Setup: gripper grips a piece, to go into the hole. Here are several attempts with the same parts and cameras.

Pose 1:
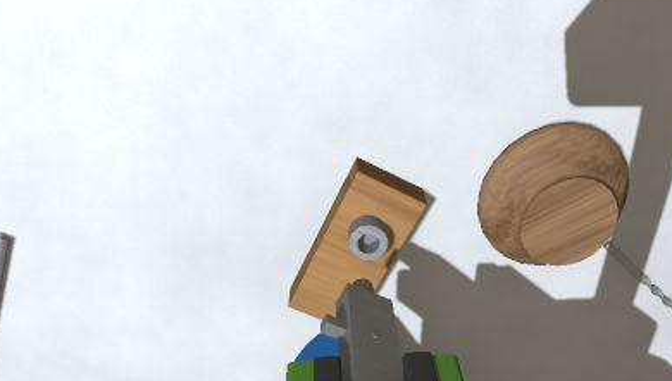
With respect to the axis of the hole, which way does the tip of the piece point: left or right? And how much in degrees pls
left, 1.6°
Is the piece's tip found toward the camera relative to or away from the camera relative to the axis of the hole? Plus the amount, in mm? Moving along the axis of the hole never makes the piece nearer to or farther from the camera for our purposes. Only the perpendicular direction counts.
toward, 1.6 mm
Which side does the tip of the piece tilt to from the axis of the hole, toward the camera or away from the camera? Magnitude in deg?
toward, 2.5°
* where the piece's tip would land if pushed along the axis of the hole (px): (359, 241)
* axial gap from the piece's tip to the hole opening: 33.5 mm

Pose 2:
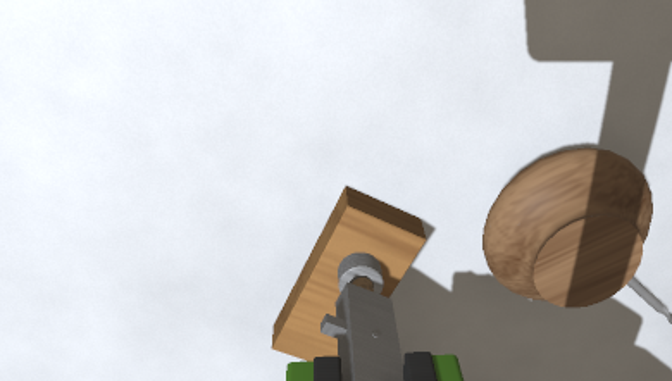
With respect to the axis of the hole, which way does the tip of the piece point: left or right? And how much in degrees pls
0.0°
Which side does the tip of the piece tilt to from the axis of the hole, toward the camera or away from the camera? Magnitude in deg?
toward, 0.1°
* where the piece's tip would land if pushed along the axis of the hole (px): (361, 286)
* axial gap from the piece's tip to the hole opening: 0.2 mm

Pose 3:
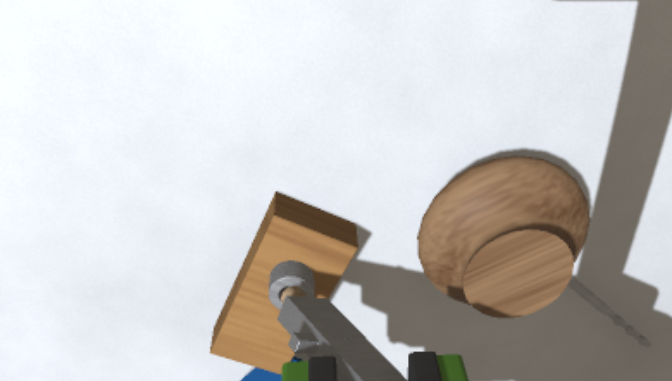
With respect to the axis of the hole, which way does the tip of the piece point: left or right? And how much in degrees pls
left, 28.6°
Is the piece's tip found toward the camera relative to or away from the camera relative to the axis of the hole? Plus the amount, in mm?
toward, 1.6 mm
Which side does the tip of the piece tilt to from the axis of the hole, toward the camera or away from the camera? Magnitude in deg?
away, 4.7°
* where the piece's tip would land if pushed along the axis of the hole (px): (290, 291)
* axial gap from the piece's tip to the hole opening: 1.9 mm

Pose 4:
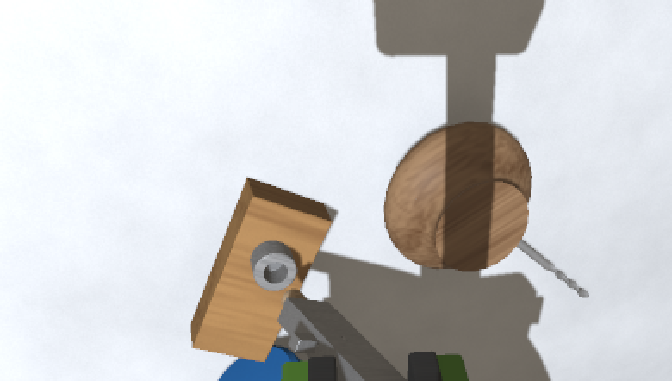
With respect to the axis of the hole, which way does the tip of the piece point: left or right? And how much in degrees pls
left, 17.0°
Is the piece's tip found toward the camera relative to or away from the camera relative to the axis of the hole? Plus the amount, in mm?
away, 1.1 mm
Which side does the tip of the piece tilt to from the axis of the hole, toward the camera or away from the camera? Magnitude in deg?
toward, 3.5°
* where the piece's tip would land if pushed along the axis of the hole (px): (283, 273)
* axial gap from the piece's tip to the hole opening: 15.4 mm

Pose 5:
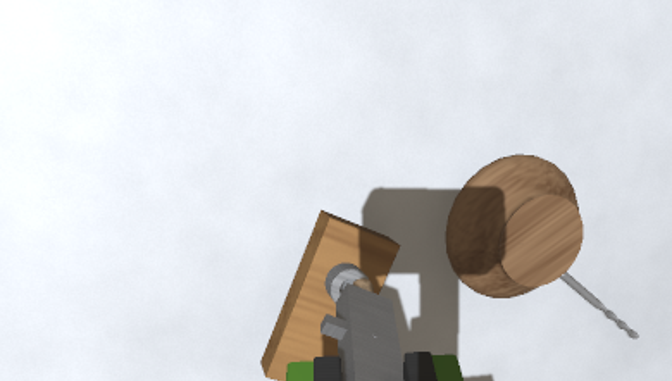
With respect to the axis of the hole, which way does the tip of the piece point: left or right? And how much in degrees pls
right, 11.9°
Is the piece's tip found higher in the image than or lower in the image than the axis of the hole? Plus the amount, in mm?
higher, 5.9 mm
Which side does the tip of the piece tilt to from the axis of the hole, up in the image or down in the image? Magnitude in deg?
up, 16.2°
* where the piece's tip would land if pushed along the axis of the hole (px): (349, 274)
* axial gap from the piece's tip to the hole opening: 15.8 mm

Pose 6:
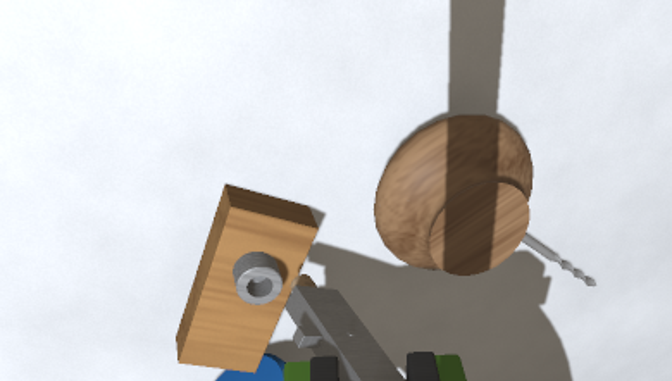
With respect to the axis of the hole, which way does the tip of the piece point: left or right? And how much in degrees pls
left, 11.6°
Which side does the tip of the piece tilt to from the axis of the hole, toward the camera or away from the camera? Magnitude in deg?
toward, 5.6°
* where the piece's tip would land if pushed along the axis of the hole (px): (299, 279)
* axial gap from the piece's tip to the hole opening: 2.1 mm

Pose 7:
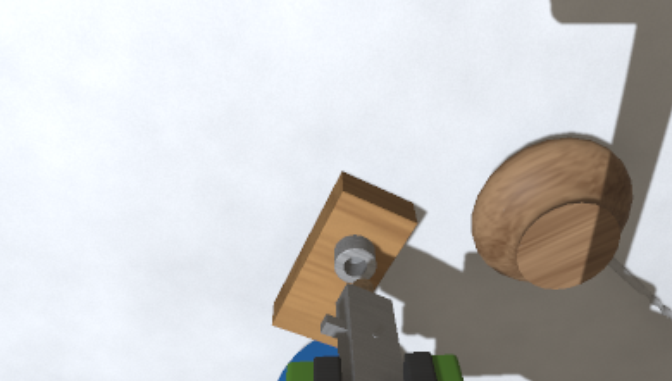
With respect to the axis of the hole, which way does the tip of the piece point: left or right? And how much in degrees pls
left, 0.9°
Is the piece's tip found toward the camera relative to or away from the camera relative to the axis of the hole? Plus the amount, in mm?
toward, 2.4 mm
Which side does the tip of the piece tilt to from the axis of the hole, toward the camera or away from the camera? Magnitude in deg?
away, 2.6°
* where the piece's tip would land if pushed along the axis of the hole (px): (359, 261)
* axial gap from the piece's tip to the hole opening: 15.7 mm

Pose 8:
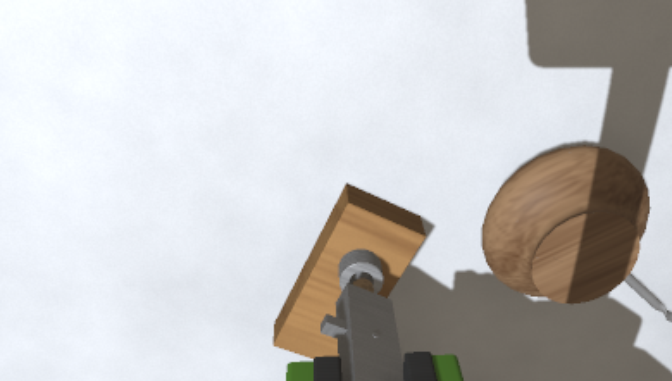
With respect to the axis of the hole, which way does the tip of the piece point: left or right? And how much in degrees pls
0.0°
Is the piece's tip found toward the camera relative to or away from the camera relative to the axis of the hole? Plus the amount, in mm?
0.0 mm
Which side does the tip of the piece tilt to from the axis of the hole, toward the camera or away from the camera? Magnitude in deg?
0.0°
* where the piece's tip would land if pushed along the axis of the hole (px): (361, 282)
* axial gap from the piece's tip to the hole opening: 3.0 mm
